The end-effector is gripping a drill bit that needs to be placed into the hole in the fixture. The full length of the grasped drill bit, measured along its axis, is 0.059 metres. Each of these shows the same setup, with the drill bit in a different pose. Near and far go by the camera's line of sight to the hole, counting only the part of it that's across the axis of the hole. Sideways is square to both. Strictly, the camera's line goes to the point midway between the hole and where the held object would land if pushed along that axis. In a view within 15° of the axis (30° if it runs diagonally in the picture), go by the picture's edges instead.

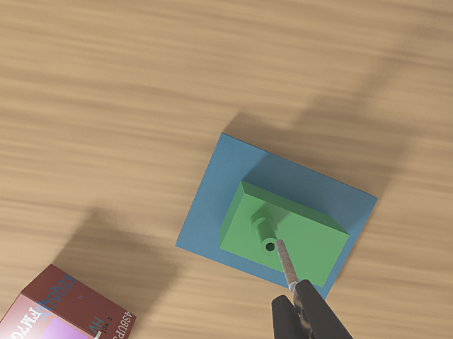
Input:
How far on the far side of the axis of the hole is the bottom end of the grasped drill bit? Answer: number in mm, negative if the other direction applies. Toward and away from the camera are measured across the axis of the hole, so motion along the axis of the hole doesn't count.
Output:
-1.9

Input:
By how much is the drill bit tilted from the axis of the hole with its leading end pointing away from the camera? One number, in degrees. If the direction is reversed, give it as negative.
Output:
0

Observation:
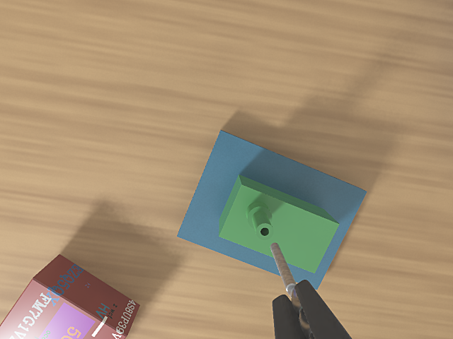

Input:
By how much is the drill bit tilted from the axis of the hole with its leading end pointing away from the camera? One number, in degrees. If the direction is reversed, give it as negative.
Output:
-1

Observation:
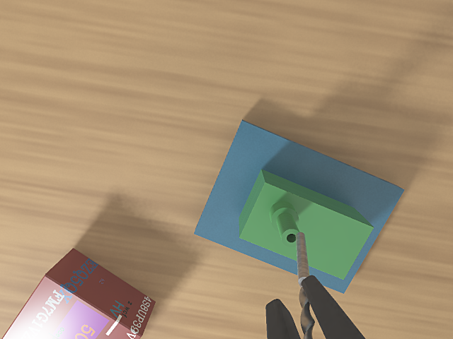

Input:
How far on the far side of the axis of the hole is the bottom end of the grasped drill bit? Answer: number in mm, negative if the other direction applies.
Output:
-0.8
